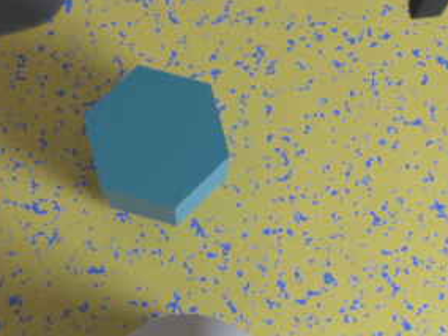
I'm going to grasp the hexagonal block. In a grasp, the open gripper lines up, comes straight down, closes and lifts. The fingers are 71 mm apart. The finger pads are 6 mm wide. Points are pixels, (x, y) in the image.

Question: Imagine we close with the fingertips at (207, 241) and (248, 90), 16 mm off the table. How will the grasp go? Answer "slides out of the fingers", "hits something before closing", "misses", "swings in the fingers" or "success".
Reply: slides out of the fingers
